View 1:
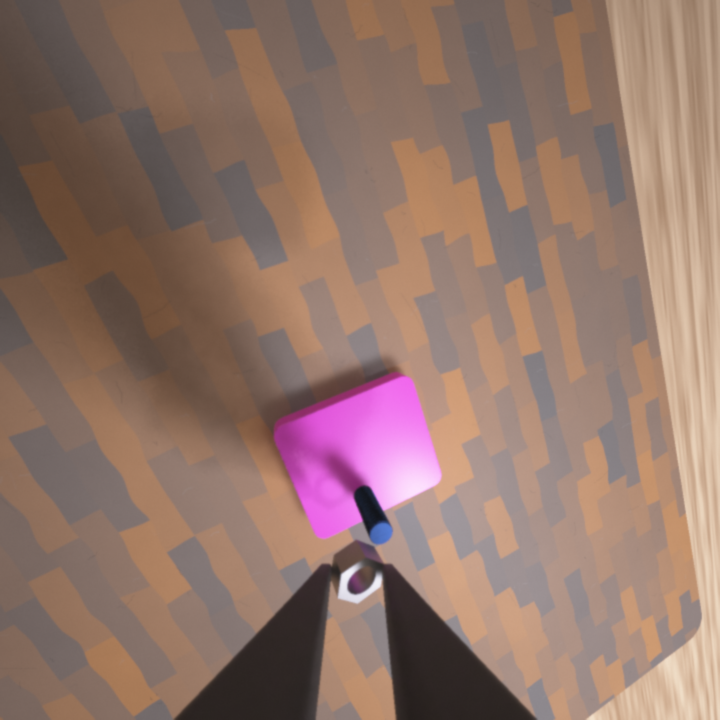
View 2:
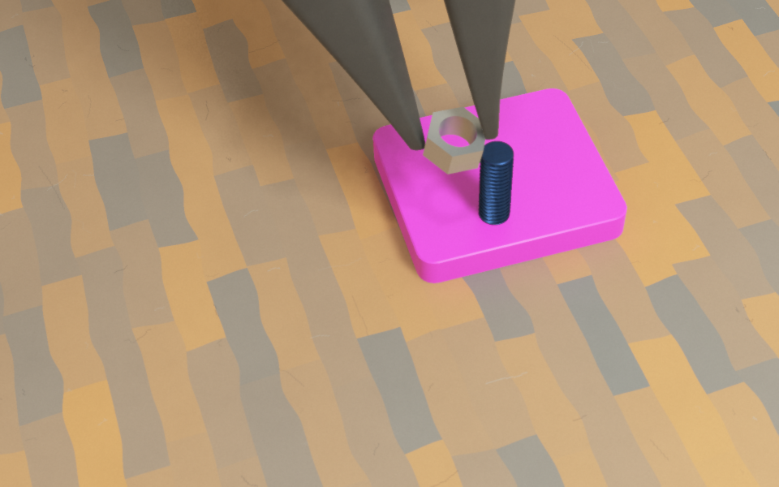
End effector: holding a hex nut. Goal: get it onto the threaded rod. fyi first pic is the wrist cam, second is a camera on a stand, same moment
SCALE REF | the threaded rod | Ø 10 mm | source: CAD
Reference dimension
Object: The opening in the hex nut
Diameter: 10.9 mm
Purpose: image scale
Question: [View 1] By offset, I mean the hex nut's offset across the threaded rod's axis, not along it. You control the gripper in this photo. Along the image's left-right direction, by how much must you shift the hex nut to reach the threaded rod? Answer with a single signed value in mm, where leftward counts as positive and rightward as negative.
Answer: -13.6 mm
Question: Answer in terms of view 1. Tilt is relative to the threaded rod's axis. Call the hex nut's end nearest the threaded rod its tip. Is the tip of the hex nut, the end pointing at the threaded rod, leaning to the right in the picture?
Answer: No
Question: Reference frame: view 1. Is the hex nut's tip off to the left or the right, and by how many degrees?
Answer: The left, 7°
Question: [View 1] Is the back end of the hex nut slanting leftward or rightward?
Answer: It slants rightward.
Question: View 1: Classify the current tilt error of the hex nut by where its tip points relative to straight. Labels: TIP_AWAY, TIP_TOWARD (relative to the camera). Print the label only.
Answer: TIP_TOWARD
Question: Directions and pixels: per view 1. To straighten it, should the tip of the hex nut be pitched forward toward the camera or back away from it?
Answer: The tip should be pitched back away from the camera.
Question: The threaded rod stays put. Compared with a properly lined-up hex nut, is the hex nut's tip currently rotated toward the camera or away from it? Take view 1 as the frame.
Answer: The tip is rotated 8° toward the camera.
